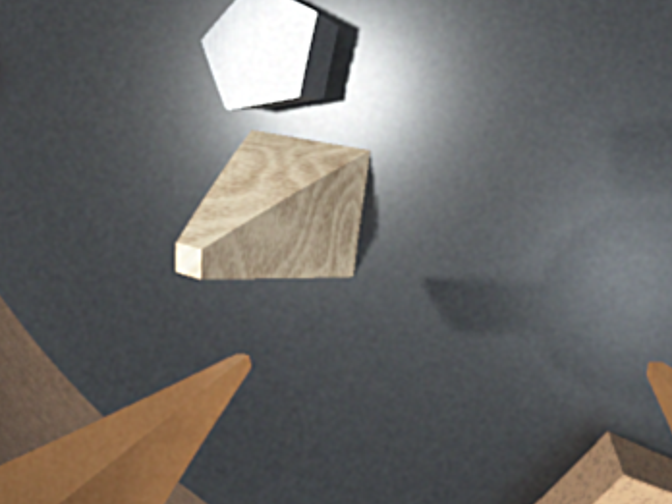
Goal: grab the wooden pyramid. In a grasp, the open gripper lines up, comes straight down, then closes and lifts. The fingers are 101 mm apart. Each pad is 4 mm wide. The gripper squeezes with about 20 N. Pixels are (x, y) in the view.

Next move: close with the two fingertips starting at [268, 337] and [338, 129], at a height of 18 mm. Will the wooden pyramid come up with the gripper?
Yes
